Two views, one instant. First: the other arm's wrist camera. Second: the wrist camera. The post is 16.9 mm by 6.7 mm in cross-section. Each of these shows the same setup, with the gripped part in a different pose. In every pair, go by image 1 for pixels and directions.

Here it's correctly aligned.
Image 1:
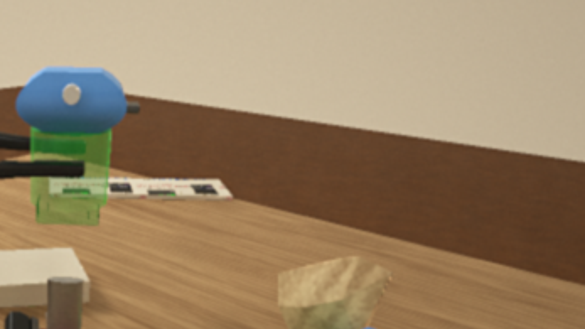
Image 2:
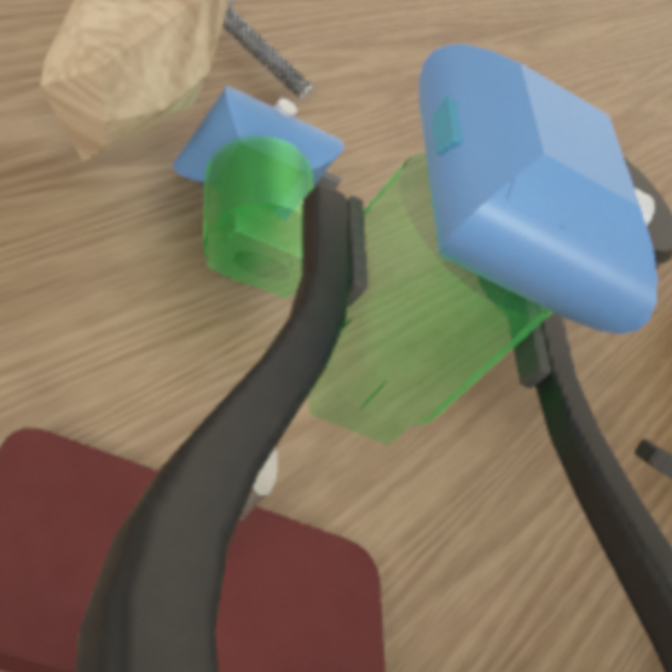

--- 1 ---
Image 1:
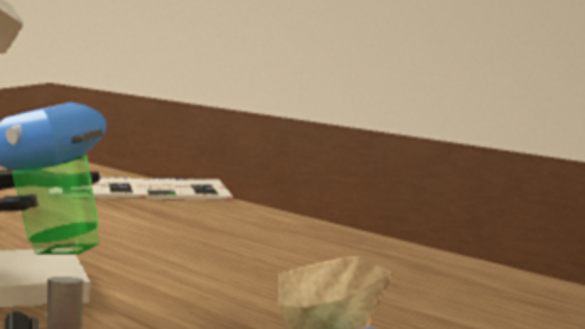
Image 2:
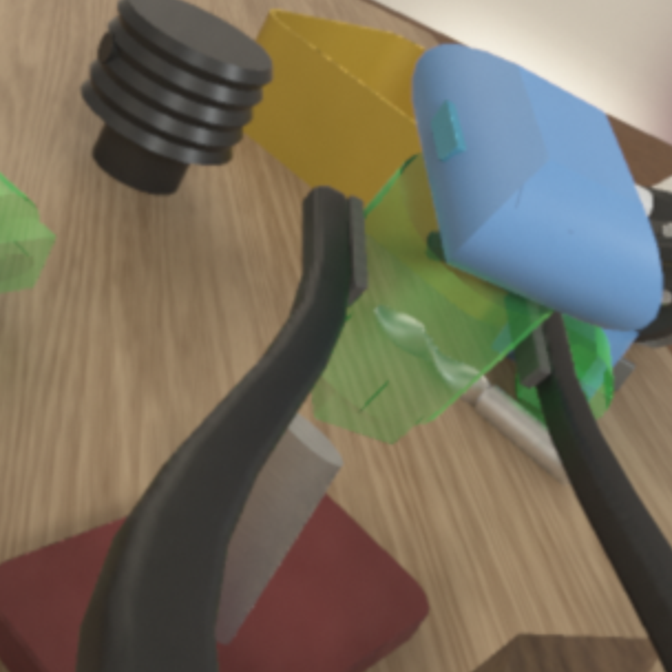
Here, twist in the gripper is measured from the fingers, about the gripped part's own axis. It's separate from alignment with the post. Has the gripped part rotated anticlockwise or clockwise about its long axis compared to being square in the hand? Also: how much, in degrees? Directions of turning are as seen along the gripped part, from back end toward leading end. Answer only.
anticlockwise, 4°

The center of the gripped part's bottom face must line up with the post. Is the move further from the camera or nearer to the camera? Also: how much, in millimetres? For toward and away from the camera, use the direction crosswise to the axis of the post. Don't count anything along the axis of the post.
further, 0.1 mm

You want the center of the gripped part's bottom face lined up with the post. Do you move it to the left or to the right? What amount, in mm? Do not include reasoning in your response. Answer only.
0.0 mm

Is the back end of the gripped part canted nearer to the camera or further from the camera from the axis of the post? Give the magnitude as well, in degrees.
further, 8°
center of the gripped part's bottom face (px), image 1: [66, 249]
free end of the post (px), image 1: [65, 279]
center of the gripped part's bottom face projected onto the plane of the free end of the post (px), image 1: [65, 279]

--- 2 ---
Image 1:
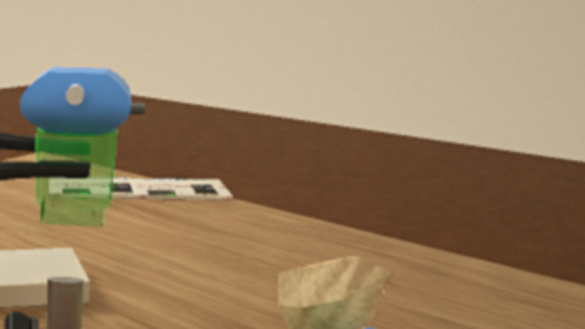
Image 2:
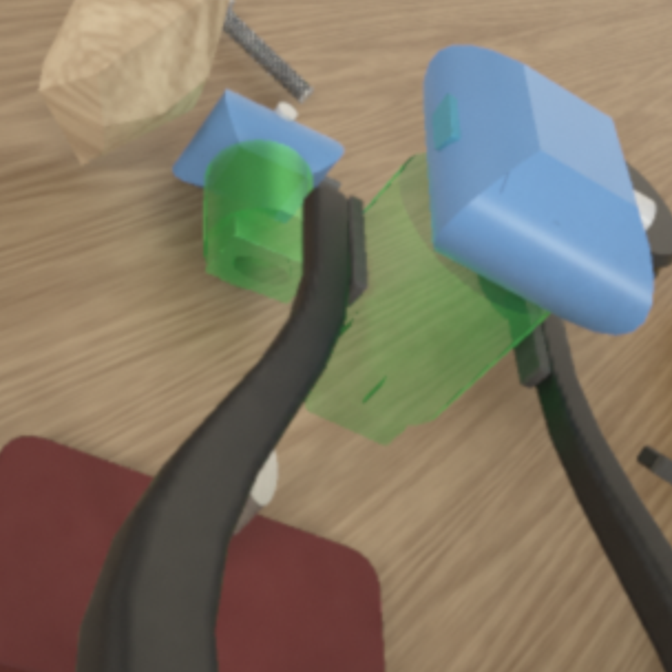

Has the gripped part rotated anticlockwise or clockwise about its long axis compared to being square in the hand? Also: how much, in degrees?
clockwise, 3°

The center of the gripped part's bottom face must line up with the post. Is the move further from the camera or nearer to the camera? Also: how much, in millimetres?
further, 0.1 mm

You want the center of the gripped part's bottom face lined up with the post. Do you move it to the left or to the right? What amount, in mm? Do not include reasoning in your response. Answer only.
left, 2.2 mm

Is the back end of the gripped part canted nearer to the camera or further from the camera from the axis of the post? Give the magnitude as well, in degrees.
0°
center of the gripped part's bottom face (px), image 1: [72, 219]
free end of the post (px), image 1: [65, 279]
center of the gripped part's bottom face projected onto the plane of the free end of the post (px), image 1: [70, 279]

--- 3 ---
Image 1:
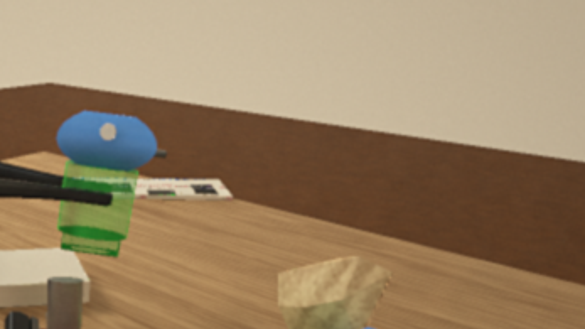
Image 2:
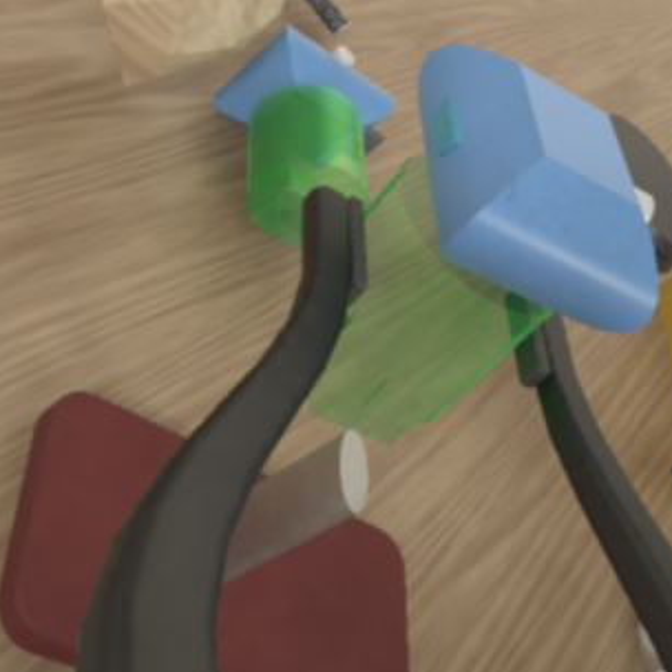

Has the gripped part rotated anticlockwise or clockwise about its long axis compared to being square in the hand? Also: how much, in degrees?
anticlockwise, 1°

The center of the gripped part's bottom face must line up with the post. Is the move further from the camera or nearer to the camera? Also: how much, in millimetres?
nearer, 11.3 mm

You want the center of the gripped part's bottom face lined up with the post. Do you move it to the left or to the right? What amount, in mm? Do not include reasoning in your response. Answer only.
left, 10.4 mm

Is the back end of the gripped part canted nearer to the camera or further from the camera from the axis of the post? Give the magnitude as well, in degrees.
further, 9°
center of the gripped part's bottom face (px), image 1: [89, 249]
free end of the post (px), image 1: [65, 279]
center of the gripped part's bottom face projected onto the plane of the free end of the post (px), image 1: [88, 270]

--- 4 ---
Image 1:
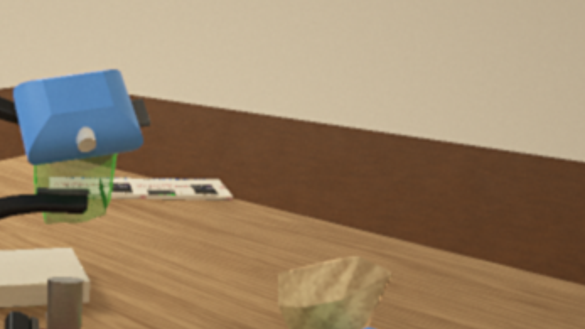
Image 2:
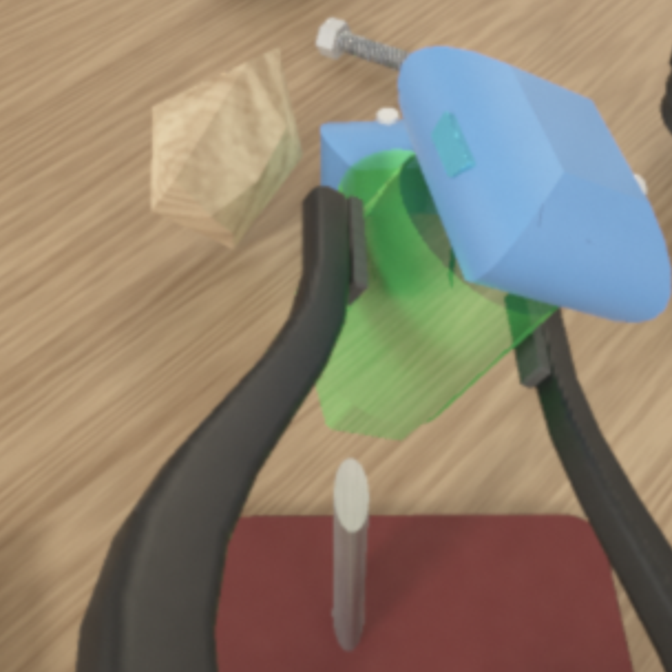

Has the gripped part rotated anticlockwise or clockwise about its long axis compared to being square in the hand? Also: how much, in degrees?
anticlockwise, 14°

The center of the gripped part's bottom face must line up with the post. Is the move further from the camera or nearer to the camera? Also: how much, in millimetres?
nearer, 1.1 mm

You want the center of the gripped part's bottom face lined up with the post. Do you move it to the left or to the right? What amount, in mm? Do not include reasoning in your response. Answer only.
left, 1.7 mm

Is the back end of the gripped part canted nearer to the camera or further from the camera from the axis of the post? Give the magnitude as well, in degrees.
nearer, 33°
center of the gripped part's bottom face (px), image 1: [72, 205]
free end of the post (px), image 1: [65, 279]
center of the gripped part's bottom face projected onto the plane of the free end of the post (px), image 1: [69, 278]
